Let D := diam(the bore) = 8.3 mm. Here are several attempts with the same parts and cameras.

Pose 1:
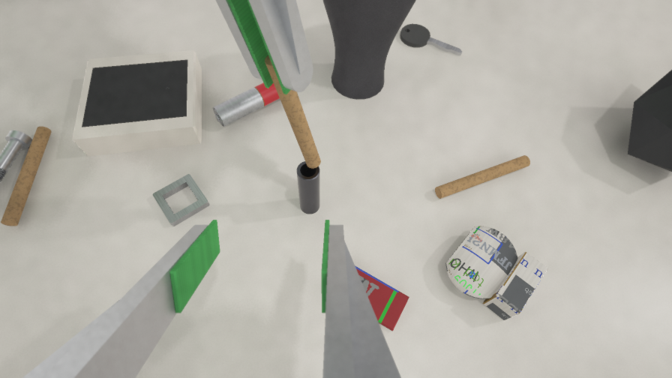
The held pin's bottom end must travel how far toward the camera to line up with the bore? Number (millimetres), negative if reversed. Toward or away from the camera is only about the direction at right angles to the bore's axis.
4.0
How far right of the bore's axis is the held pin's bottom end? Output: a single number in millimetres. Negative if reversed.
3.0
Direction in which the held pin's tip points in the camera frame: [0.17, 0.53, 0.83]
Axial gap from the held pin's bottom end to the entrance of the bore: 1.0 mm

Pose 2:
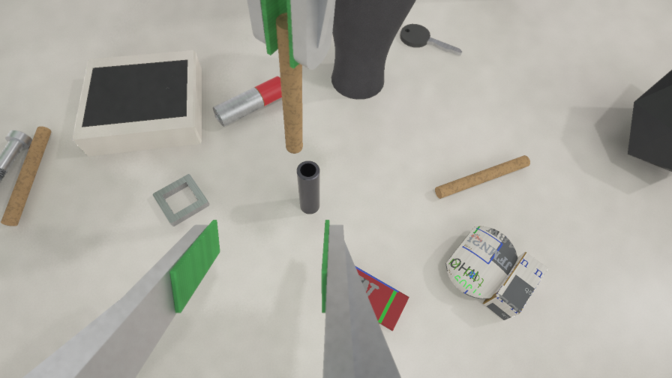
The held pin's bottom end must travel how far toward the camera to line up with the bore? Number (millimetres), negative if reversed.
-3.3
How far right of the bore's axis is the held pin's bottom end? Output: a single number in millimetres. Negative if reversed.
-5.8
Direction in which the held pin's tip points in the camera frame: [-0.07, 0.47, 0.88]
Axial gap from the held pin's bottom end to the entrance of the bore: 26.0 mm

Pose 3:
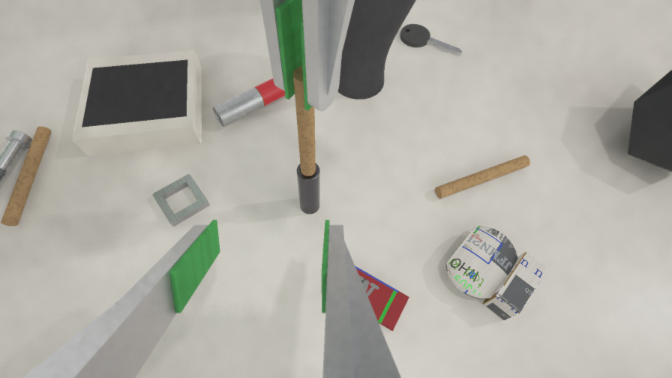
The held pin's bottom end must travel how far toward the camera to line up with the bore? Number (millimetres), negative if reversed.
0.0
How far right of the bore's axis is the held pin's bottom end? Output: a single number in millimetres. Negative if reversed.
0.0
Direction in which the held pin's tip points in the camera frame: [-0.04, 0.49, 0.87]
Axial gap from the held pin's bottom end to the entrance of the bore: 0.1 mm

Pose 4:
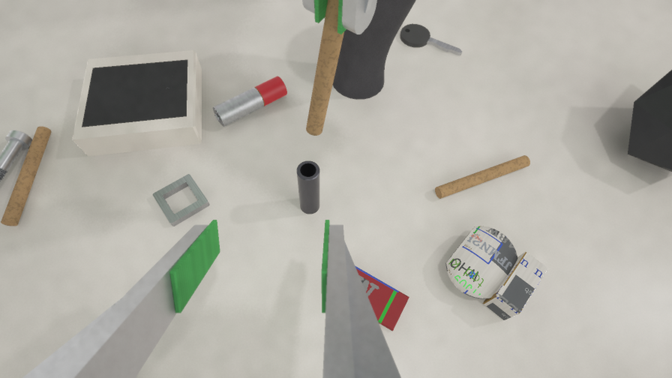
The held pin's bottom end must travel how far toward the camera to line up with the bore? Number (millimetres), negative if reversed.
4.7
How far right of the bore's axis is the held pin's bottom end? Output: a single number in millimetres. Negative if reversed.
3.6
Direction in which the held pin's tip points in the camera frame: [-0.18, 0.59, 0.79]
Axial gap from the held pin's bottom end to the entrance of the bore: 27.2 mm

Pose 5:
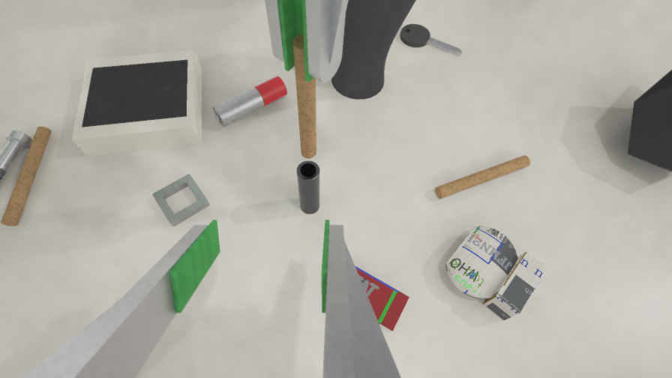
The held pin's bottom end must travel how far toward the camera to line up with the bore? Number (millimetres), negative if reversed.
3.1
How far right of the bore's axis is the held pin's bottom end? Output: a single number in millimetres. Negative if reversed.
0.7
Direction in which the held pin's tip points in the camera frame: [-0.04, 0.49, 0.87]
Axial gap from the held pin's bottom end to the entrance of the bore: 11.6 mm

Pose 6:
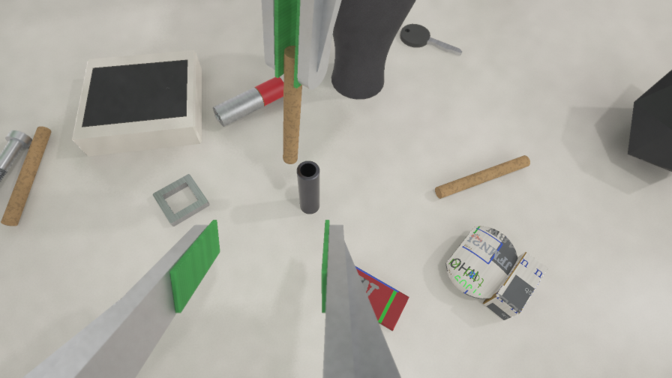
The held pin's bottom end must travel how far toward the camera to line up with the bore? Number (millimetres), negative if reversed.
7.6
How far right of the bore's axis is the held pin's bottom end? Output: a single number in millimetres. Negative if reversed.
-8.7
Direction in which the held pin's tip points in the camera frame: [-0.12, 0.54, 0.83]
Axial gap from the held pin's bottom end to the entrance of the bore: 0.6 mm

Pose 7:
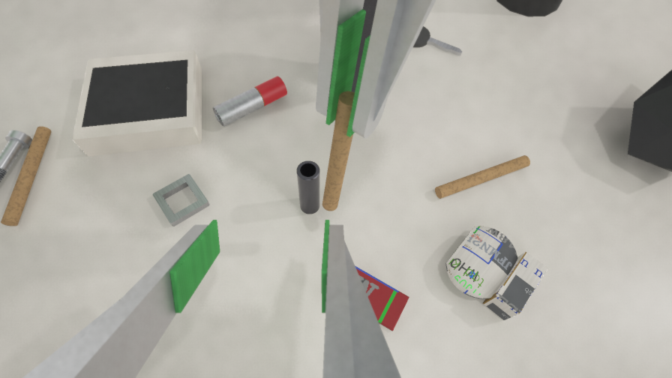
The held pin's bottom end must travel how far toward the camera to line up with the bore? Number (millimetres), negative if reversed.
-20.6
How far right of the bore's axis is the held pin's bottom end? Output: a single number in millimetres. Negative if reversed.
10.9
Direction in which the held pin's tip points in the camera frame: [-0.12, 0.60, 0.79]
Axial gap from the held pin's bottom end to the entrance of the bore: 1.3 mm

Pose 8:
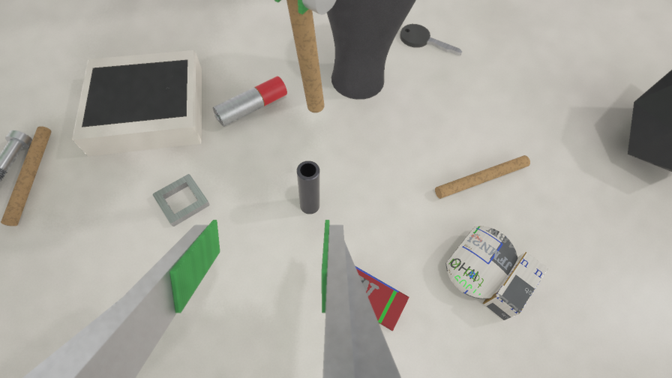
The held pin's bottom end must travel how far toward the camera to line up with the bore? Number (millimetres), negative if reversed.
10.2
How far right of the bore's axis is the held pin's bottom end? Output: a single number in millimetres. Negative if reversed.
4.5
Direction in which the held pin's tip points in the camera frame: [0.05, 0.42, 0.91]
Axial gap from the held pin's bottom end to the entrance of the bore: 37.1 mm
